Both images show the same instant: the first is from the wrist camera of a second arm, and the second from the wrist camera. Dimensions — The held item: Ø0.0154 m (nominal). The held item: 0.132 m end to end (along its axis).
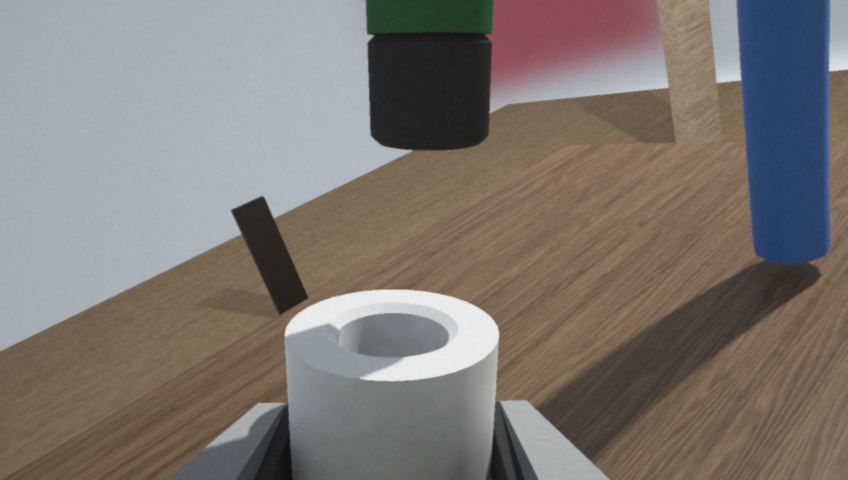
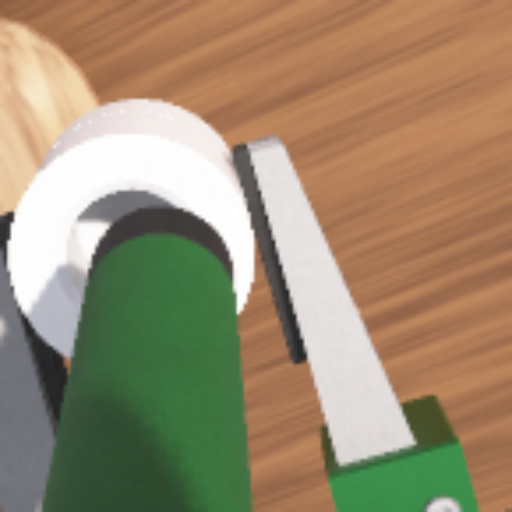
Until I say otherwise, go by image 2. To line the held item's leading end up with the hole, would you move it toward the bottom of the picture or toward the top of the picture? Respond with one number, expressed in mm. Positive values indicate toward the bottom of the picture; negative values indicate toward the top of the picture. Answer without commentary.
2.9

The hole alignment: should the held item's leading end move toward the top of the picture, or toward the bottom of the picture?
Down

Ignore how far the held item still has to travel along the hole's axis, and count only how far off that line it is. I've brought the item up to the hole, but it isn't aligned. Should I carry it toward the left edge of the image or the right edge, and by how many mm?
The left edge, 4.0 mm

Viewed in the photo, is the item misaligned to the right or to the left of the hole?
Right

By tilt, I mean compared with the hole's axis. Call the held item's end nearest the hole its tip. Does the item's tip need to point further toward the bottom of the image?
Yes

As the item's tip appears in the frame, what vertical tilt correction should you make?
Tip tilted down
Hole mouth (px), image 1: [393, 326]
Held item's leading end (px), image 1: [429, 141]
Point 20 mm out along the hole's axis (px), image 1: [393, 185]
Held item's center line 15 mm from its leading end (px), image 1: [429, 18]
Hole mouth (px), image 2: [131, 256]
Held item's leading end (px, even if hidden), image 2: [161, 274]
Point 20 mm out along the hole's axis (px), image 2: [126, 290]
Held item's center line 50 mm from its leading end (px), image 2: [152, 437]
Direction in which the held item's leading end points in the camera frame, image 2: [0.01, -0.30, 0.96]
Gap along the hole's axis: 25.5 mm
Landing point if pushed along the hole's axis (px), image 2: [164, 232]
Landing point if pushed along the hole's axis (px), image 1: [425, 322]

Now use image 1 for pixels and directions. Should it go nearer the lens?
Yes

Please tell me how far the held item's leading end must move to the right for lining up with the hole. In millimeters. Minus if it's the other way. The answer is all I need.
-4.6

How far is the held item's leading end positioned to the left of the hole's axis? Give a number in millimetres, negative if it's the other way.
-4.6
